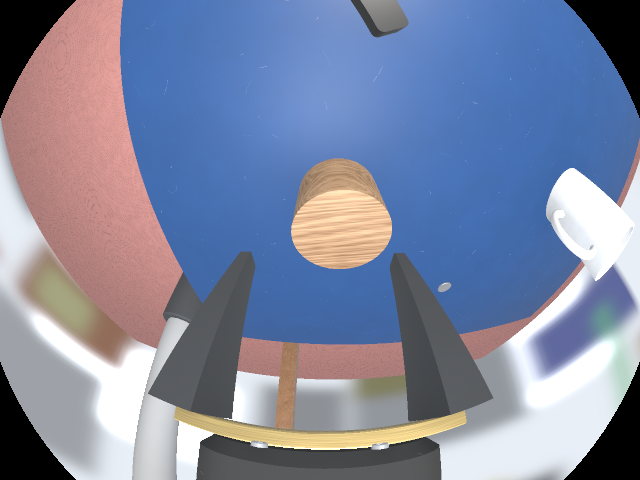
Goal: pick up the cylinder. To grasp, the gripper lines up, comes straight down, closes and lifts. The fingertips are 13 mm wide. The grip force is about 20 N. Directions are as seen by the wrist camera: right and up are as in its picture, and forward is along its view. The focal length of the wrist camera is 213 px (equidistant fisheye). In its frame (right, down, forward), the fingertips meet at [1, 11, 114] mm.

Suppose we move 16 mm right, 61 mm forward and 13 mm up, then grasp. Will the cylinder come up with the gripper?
No

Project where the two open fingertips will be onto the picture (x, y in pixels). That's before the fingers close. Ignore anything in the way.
[294, 236] and [386, 237]
